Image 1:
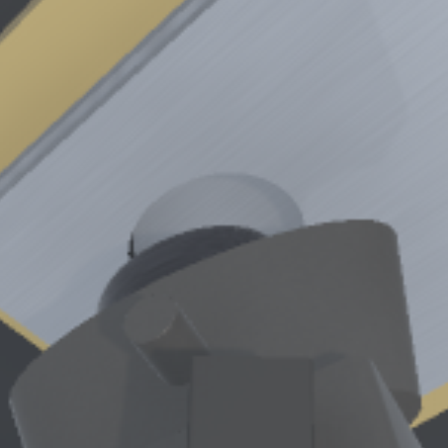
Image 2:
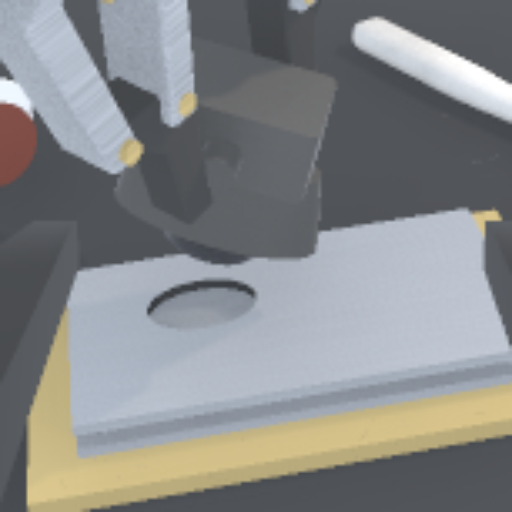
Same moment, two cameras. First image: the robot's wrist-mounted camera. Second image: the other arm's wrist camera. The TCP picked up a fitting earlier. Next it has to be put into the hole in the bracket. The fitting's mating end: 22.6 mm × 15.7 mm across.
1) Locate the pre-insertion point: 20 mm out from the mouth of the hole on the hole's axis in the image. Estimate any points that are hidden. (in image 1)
(183, 360)
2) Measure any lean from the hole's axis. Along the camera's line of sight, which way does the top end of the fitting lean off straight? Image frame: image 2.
Toward the camera
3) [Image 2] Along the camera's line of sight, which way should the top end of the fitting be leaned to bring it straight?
Away from the camera
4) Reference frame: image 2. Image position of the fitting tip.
(211, 238)
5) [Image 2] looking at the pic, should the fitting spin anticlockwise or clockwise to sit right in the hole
anticlockwise
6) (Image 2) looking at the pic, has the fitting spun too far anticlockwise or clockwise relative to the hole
clockwise
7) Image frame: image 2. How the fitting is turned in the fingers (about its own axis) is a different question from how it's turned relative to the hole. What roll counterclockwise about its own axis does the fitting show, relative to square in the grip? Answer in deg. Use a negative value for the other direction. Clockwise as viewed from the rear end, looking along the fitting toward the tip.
23
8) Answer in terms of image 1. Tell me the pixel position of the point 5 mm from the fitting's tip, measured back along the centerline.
(196, 316)
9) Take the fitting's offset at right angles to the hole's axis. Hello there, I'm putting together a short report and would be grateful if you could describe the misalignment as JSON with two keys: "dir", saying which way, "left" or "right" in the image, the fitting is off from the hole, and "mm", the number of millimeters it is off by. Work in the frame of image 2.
{"dir": "right", "mm": 4}
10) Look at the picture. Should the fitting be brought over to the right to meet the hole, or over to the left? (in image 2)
left
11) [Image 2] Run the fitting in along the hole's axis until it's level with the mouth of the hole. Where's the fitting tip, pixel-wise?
(218, 289)
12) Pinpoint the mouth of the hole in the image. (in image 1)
(214, 246)
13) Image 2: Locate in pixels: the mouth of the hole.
(202, 303)
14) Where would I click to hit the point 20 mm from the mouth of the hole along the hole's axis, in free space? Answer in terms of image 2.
(191, 231)
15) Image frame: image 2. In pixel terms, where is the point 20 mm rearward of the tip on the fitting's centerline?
(224, 177)
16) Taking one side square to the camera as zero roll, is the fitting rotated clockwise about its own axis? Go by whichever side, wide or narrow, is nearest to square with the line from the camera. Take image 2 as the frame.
Yes
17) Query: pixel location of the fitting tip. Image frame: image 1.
(188, 284)
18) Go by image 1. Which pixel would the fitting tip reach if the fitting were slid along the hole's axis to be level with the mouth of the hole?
(211, 204)
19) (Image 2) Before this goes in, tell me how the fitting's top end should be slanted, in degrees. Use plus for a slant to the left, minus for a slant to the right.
+13°
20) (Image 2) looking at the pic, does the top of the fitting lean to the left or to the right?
right
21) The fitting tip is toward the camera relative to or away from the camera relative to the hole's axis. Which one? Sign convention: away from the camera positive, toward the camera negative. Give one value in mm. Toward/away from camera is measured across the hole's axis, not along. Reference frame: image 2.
5
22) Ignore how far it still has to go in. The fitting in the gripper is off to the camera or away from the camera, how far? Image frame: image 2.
Away from the camera, 5 mm.
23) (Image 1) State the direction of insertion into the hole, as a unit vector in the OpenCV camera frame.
[0.15, -0.79, 0.60]
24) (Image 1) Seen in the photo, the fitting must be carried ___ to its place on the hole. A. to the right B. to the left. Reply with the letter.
A
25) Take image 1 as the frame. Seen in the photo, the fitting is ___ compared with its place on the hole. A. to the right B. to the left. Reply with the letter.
B
